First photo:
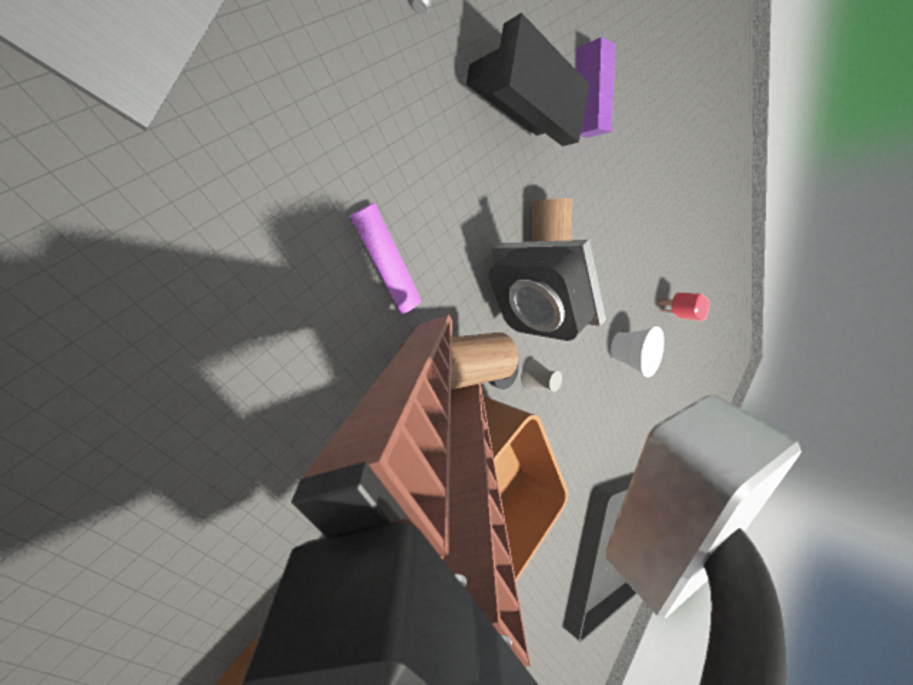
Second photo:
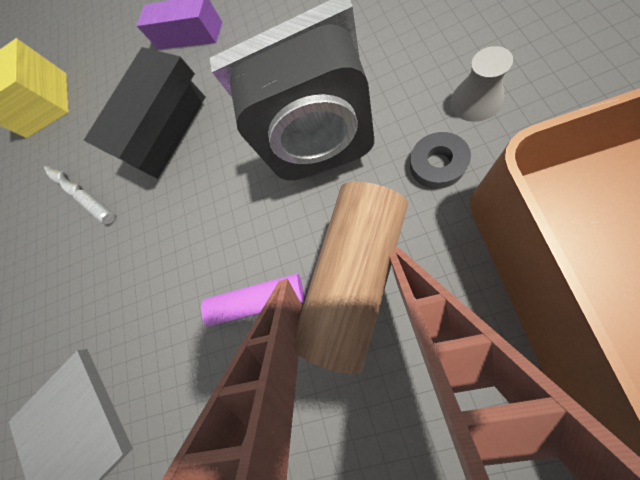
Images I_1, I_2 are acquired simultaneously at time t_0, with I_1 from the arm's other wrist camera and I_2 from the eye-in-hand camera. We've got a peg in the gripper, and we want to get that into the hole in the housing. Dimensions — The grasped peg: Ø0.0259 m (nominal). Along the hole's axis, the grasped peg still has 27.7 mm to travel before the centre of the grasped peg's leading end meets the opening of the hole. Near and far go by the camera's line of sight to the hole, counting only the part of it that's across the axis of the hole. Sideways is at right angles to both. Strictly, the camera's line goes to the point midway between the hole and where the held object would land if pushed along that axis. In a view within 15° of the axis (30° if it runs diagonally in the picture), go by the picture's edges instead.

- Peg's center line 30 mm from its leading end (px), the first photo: (459, 361)
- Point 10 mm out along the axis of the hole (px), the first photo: (523, 317)
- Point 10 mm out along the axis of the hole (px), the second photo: (320, 159)
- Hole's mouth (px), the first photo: (533, 307)
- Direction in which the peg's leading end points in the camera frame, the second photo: [0.30, -0.95, 0.12]
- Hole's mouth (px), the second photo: (314, 137)
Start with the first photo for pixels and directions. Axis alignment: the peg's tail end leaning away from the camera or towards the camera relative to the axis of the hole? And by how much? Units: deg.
Towards, 21 degrees
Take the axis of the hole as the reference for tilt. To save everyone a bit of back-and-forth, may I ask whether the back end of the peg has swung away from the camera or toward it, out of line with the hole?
Toward
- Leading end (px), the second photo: (373, 197)
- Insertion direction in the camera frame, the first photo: [0.66, -0.60, 0.46]
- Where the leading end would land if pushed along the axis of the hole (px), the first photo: (528, 326)
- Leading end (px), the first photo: (500, 355)
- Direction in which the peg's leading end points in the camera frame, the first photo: [0.77, -0.09, 0.63]
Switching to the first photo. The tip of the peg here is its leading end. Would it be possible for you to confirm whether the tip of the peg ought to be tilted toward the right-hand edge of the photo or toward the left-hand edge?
It ought to be tilted toward the left-hand edge.
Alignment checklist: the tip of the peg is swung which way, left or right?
right
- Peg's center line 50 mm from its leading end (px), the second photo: (334, 327)
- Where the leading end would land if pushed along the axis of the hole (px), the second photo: (354, 137)
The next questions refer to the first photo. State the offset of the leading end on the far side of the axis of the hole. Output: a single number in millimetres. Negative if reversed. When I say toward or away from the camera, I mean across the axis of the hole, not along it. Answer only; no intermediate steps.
16
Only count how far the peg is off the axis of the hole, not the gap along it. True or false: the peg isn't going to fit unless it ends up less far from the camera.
True
